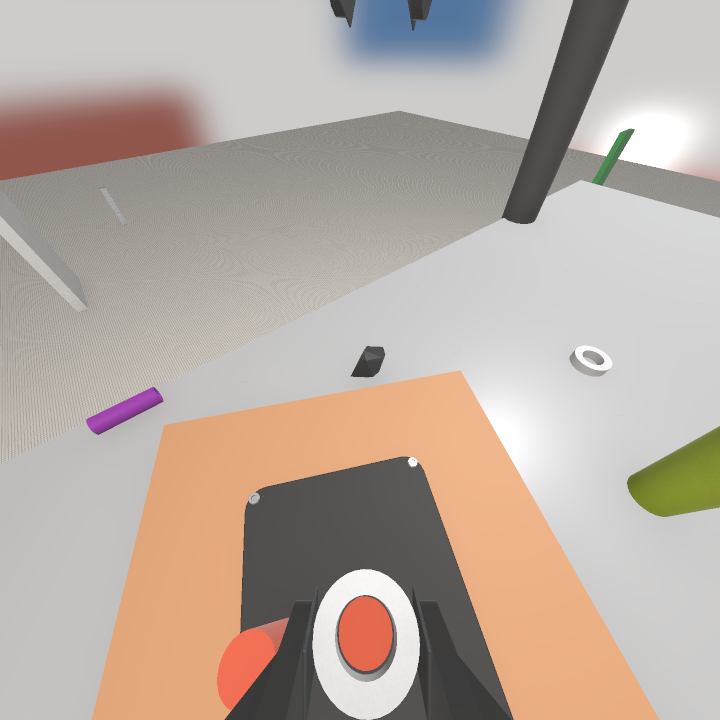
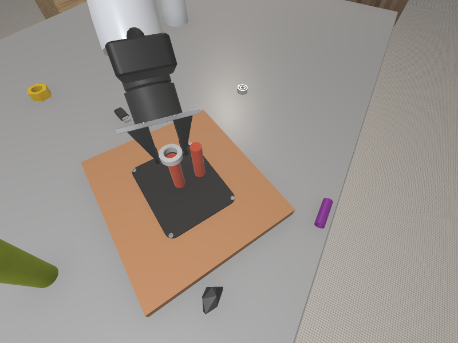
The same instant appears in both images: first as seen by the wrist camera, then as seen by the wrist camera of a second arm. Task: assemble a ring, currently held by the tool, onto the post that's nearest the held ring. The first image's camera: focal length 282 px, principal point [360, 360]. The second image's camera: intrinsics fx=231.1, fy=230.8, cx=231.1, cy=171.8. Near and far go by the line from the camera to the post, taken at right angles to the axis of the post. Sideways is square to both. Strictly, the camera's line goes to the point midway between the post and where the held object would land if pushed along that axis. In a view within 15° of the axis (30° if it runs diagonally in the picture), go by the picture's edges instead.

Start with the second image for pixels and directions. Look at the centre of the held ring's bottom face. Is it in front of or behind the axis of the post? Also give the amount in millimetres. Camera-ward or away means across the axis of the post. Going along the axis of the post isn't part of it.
0 mm
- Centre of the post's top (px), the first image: [365, 631]
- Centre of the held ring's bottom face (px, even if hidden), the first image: [365, 632]
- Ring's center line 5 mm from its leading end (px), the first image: [365, 634]
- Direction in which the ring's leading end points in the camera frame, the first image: [0.00, 0.64, 0.77]
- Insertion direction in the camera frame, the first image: [0.00, 0.64, 0.77]
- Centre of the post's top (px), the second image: [172, 158]
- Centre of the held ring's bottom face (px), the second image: [171, 157]
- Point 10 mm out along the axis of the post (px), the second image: [170, 153]
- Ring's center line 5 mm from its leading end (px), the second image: [170, 154]
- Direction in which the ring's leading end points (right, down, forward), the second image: [-0.03, 0.56, 0.83]
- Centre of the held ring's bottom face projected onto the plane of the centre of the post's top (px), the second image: [172, 158]
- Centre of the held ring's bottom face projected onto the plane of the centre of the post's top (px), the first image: [365, 631]
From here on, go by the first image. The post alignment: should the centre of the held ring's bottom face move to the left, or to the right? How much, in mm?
0 mm
